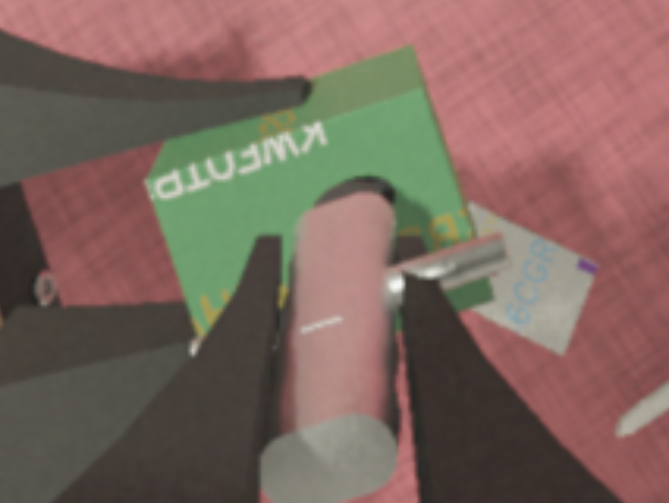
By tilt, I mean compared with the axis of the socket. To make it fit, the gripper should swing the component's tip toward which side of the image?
Left
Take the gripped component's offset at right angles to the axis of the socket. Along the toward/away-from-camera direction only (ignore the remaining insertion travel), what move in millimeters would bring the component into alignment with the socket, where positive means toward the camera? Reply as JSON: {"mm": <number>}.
{"mm": -4}
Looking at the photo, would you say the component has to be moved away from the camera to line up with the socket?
Yes
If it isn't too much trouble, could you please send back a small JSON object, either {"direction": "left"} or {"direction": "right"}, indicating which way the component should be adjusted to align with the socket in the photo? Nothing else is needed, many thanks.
{"direction": "right"}
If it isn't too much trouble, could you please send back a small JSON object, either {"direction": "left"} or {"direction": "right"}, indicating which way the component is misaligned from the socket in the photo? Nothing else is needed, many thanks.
{"direction": "left"}
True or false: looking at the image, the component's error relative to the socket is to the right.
False
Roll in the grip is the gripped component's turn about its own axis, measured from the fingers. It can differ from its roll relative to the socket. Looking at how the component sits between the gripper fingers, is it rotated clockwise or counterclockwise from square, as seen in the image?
Counterclockwise
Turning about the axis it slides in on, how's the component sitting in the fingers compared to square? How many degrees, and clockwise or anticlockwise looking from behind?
20 degrees anticlockwise
